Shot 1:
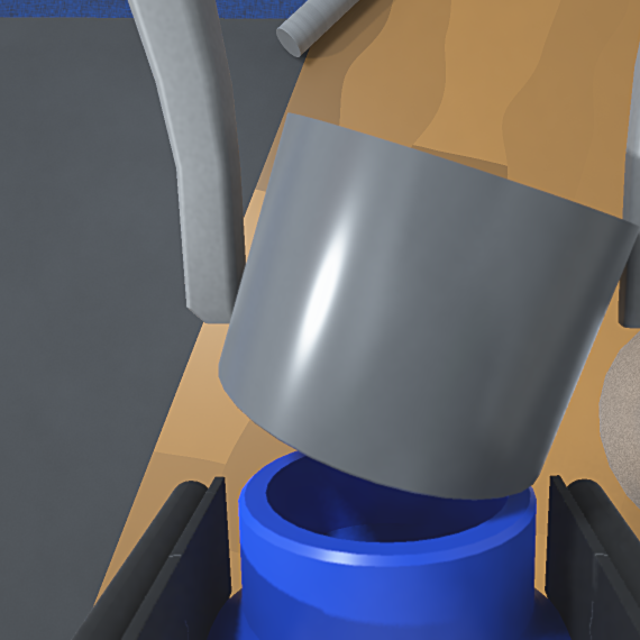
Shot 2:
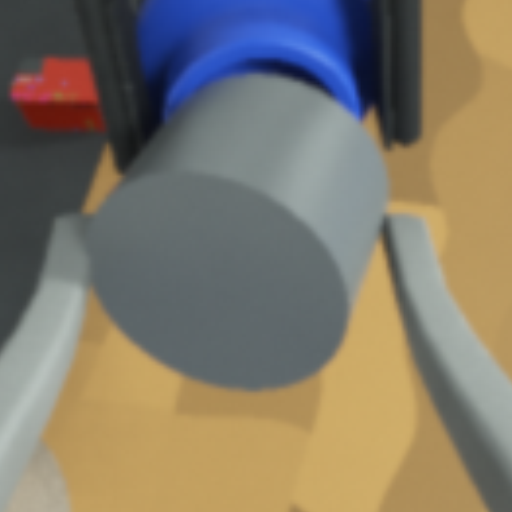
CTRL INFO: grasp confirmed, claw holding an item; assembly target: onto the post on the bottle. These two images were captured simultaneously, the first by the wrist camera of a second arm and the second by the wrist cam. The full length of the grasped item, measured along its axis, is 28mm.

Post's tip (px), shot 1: [386, 483]
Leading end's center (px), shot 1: [381, 406]
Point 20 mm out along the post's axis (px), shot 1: [385, 303]
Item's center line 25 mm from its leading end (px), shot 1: [450, 200]
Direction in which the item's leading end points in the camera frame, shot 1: [-0.30, 0.93, 0.21]
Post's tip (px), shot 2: [261, 129]
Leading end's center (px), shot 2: [270, 182]
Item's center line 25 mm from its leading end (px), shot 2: [219, 275]
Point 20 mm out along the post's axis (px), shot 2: [265, 203]
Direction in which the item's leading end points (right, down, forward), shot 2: [0.32, -0.60, 0.73]
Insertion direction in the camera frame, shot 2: [0.00, -0.66, 0.75]
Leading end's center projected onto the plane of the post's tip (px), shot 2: [268, 157]
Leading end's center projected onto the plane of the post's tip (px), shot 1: [381, 464]
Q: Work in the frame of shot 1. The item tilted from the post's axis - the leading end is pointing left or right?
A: Left
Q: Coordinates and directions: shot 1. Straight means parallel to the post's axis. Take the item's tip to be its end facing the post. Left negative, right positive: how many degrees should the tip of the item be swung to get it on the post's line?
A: 18°
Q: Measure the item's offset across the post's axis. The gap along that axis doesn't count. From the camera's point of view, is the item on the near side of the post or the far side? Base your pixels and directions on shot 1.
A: The far side.
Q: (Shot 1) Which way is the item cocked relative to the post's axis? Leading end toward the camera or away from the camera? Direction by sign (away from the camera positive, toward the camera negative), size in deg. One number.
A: +5
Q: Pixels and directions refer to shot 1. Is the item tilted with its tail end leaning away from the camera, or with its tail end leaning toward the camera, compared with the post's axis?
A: Toward
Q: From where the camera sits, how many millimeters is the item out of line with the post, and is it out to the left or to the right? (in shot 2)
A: 0.9 mm, to the right
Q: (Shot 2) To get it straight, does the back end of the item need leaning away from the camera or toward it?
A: Away from the camera
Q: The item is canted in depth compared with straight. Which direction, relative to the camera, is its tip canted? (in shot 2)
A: Away from the camera
